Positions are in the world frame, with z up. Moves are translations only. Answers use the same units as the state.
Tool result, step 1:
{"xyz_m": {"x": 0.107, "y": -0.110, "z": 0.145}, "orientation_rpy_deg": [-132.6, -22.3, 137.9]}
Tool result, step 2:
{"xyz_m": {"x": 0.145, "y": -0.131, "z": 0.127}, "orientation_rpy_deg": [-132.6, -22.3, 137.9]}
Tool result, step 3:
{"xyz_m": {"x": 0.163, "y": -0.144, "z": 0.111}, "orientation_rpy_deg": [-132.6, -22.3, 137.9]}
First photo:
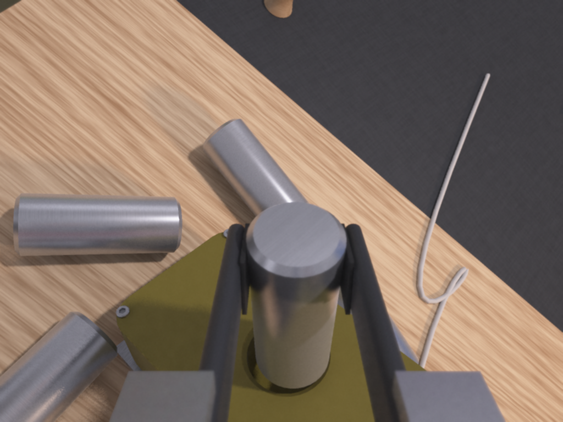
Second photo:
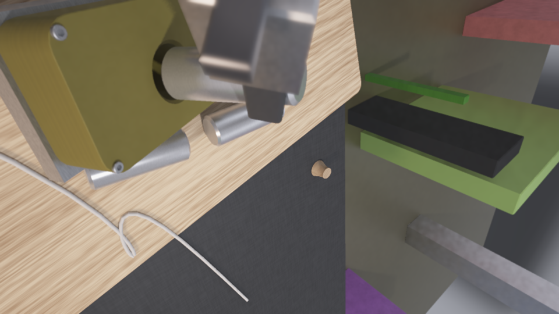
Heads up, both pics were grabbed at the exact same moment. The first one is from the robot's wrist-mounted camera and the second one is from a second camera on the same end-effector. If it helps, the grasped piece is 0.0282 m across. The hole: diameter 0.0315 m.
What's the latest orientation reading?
[-132.6, -22.3, 137.9]
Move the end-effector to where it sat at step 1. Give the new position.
{"x": 0.107, "y": -0.110, "z": 0.145}
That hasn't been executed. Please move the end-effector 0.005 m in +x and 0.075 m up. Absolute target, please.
{"x": 0.168, "y": -0.144, "z": 0.186}
